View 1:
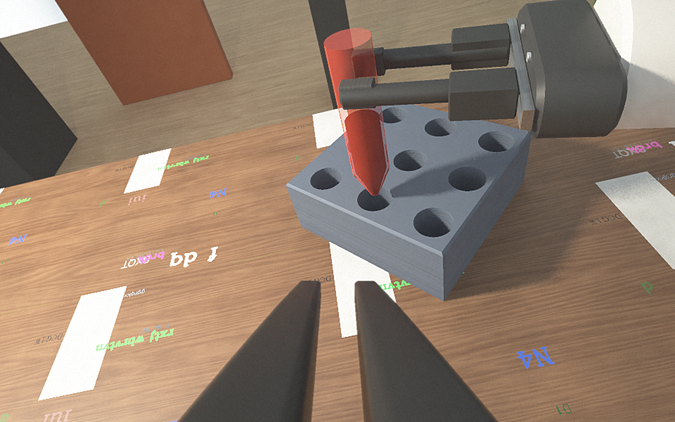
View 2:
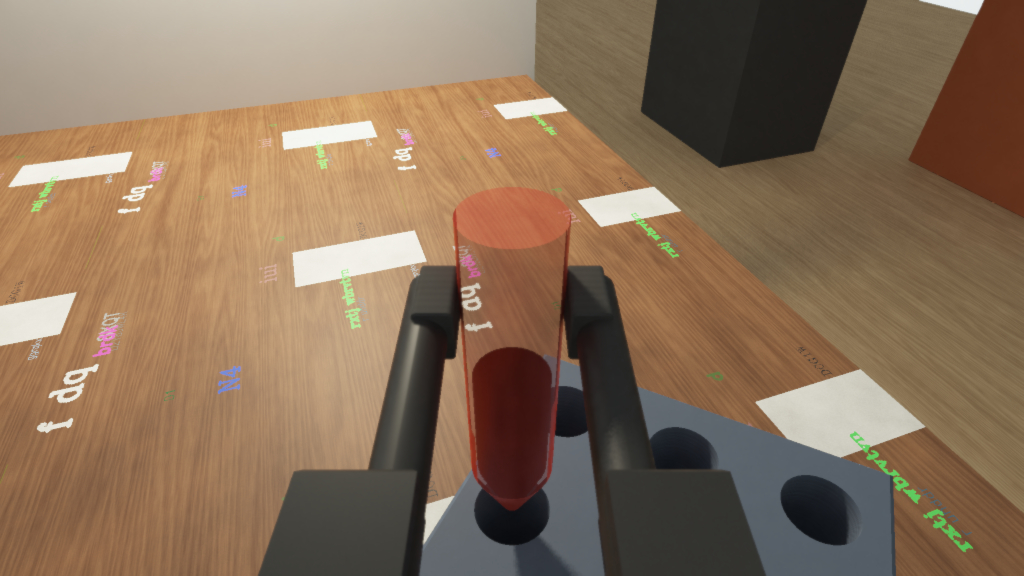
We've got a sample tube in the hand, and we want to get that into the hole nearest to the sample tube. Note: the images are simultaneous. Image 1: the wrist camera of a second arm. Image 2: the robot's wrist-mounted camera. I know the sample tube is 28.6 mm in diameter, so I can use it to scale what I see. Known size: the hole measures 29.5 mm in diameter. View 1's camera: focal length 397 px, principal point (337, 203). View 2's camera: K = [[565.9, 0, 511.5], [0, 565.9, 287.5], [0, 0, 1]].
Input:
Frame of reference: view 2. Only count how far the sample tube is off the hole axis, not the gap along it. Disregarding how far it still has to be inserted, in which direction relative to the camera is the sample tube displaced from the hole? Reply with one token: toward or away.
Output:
toward

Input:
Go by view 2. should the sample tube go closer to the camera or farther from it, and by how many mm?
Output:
farther from the camera, 1.0 mm
